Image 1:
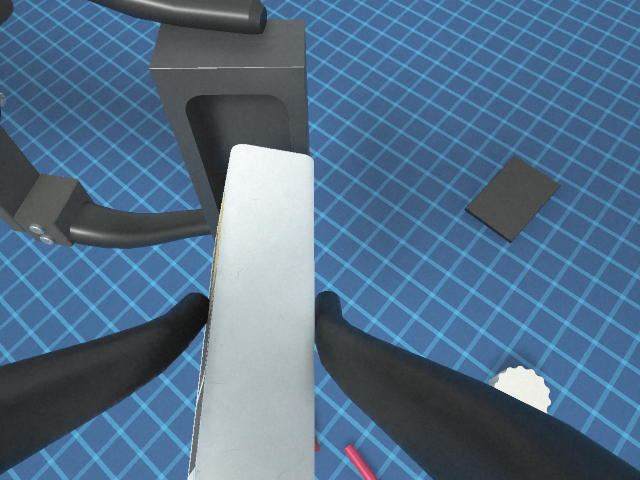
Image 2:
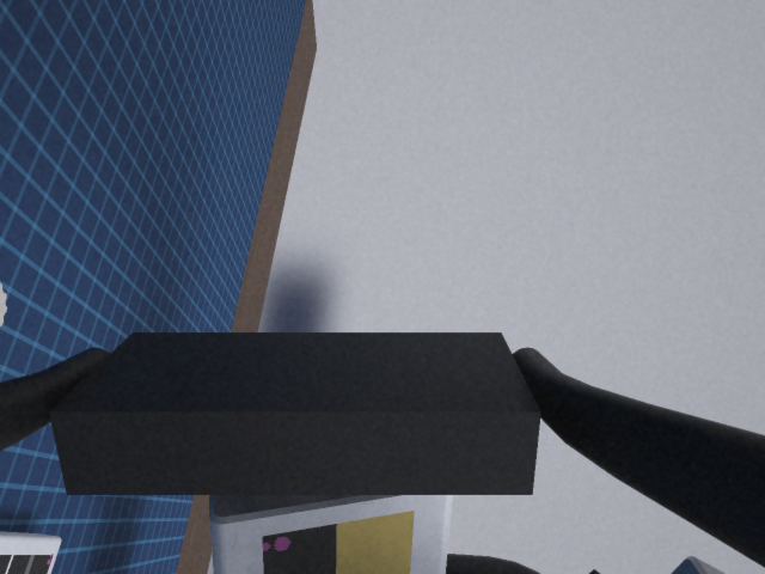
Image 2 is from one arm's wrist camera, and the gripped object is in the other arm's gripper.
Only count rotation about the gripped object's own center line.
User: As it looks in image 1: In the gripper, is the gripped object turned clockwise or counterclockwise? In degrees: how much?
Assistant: 16° clockwise
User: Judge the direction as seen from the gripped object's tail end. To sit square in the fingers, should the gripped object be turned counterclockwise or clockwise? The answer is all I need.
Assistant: Counterclockwise
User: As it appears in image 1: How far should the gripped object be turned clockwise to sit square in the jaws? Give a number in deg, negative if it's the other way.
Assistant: -16
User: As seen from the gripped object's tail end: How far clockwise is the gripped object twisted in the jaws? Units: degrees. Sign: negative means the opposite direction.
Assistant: 16
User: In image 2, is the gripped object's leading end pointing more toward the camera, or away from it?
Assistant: Toward
